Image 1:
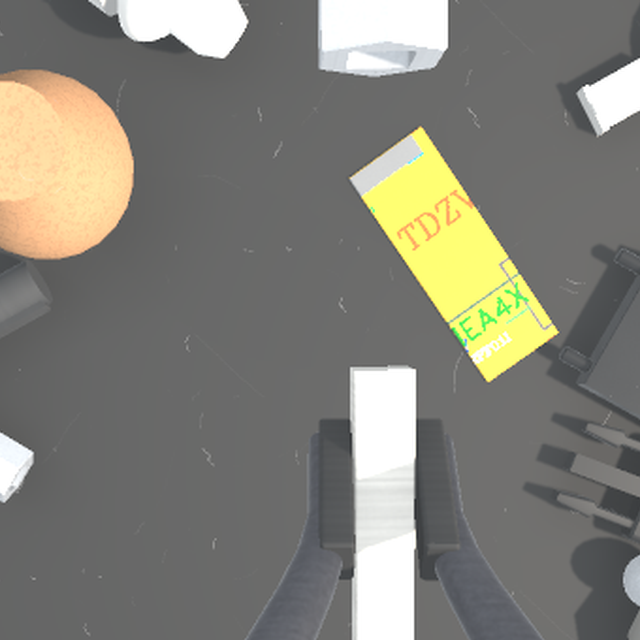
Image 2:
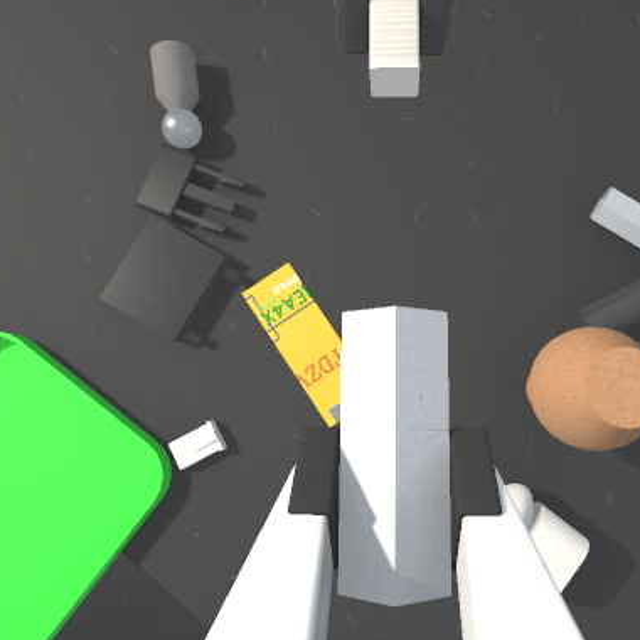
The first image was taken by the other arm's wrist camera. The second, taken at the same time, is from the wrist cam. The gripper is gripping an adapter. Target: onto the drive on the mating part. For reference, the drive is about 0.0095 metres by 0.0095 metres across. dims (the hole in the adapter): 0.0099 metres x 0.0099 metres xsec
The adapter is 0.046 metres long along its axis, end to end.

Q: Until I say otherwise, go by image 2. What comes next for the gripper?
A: It's lined up and straight, so guide it straight on.
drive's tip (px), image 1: (381, 368)
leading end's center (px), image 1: (380, 60)
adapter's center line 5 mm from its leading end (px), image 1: (380, 25)
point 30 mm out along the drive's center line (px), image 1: (380, 173)
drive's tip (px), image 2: (394, 82)
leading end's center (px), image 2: (394, 316)
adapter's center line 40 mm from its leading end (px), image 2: (394, 545)
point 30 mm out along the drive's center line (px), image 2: (394, 230)
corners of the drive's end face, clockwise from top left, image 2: (369, 67), (420, 67), (417, 96), (371, 97)
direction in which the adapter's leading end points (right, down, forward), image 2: [0.00, -0.99, 0.15]
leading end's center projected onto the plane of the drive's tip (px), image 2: (394, 82)
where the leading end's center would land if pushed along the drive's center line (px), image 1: (381, 368)
